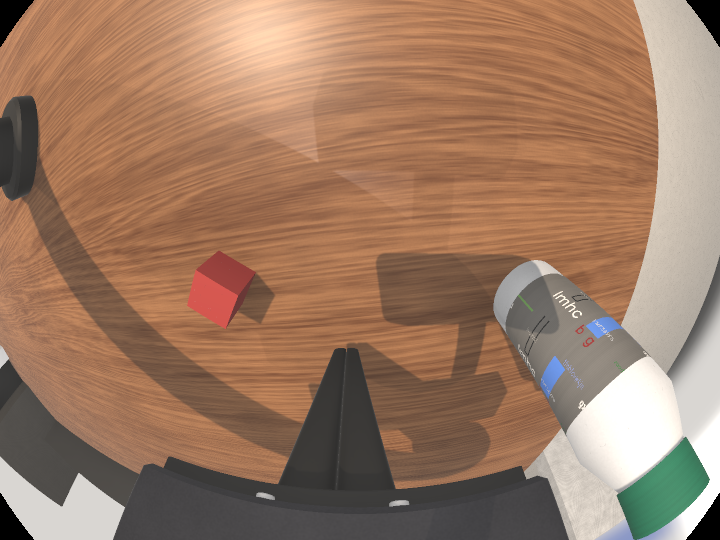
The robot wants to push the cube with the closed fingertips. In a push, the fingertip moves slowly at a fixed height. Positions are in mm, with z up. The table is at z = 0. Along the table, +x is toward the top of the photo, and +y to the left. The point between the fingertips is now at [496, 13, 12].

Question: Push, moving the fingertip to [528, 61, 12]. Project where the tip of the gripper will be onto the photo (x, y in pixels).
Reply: [232, 289]

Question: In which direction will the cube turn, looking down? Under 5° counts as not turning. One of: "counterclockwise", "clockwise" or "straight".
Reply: counterclockwise

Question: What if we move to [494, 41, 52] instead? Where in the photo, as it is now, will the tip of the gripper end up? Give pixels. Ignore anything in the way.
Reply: [266, 422]

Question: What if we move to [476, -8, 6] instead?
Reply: [387, 370]

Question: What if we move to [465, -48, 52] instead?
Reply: [475, 448]
